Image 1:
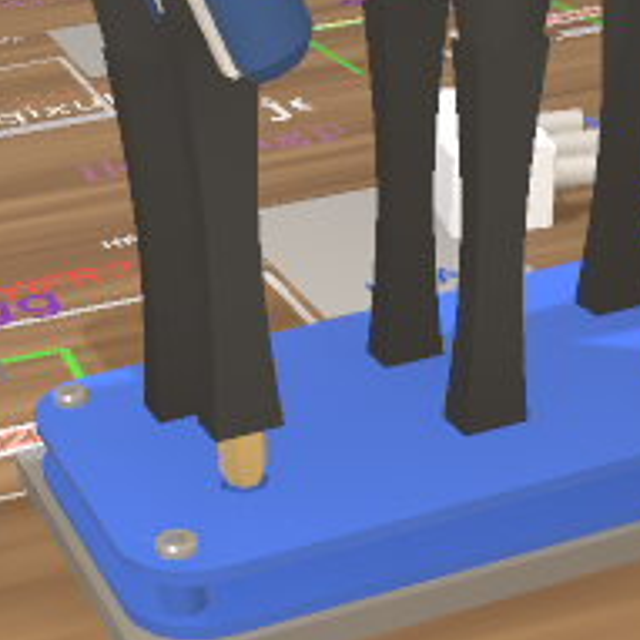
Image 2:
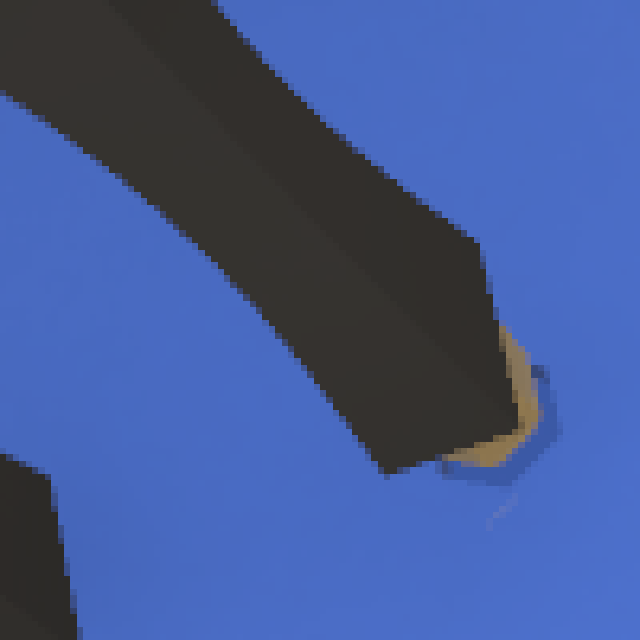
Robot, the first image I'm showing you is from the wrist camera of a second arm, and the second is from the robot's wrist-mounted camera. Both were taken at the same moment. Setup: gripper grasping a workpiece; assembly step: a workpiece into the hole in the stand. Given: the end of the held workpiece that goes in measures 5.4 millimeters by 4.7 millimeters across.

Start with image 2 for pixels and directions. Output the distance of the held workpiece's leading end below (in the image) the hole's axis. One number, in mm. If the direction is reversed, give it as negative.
0.0
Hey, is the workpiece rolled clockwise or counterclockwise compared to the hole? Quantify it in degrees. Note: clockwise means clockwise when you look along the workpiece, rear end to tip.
0°
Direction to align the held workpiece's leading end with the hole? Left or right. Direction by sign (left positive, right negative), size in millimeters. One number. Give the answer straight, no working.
0.0
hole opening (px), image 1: (245, 481)
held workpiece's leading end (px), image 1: (244, 480)
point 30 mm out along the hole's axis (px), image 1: (223, 201)
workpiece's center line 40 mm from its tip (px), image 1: (215, 87)
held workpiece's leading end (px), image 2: (492, 420)
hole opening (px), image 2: (493, 421)
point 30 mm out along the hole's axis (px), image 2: (192, 114)
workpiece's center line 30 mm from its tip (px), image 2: (190, 112)
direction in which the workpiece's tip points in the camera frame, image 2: [0.25, 0.36, 0.90]
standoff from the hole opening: 0.2 mm
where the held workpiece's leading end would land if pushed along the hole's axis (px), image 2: (493, 421)
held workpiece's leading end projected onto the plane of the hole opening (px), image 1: (245, 481)
